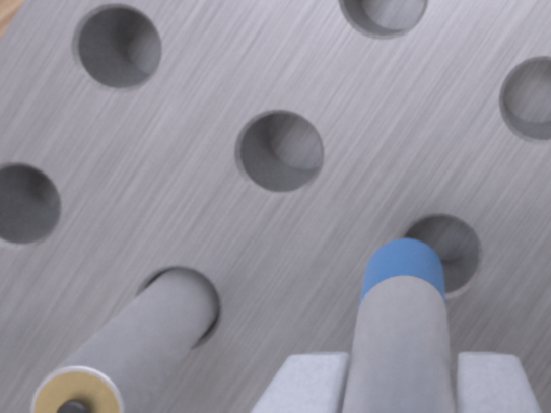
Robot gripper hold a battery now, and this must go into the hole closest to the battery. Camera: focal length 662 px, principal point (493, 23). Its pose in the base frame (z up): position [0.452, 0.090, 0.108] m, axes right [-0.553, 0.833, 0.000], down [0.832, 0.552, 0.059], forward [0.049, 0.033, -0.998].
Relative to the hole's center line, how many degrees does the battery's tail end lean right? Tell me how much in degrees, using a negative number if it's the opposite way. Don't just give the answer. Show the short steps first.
Tip at (403, 275)
30 mm back along its center line: (400, 377)
If it were straight, that would be at (374, 370)
The difference has a component of 26.5 px right
At about 7.23 px/mm, that's 26.5 / 7.23 = 3.7 mm
Its tail end leans asin(3.7 / 30) = 7° that way, so its tip points left
=> +7
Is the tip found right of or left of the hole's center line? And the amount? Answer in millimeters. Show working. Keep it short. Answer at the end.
Tip at (403, 275), hole at (438, 256)
Gap along the axis ≈ 10.5 mm
Pushed straight in, it lands at (411, 252)
Its miss has a component of 28.1 px left
Scale that way ≈ 5.02 px/mm
Offset = 28.1 / 5.02 = 5.6 mm
=> Left, 5.6 mm
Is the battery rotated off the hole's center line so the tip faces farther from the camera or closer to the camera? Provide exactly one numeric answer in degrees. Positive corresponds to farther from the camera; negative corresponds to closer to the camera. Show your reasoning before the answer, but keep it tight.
If it were straight, the battery would be seen about 25° from end-on
It's seen about 26° from end-on
Its tail end leans 26 - 25 = 1° farther from the camera, so its tip points closer to the camera
=> -1
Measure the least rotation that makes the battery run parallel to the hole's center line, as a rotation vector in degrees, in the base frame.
[7, 2, 0]
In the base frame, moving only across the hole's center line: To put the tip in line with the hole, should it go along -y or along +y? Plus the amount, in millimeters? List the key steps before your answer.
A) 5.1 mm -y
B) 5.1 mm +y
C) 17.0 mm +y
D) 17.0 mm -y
Move right ≈ 5.6 mm, along [-0.33, 0.94, 0.00]
Move farther from the camera ≈ -0.4 mm, along [0.94, 0.33, 0.00]
y: 5.6 × 0.94 + -0.4 × 0.33 = 5.1 mm
=> B
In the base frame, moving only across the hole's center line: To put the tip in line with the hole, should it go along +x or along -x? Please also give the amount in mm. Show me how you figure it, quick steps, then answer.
Move right ≈ 5.6 mm, along [-0.33, 0.94, 0.00]
Move farther from the camera ≈ -0.4 mm, along [0.94, 0.33, 0.00]
x: 5.6 × -0.33 + -0.4 × 0.94 = -2.2 mm
=> -x, 2.2 mm
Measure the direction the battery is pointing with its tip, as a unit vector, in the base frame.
[0.03, -0.12, -0.99]
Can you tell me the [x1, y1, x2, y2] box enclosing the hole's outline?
[398, 217, 478, 296]
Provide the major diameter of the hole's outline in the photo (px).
81 px
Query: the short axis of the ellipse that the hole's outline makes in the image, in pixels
78 px
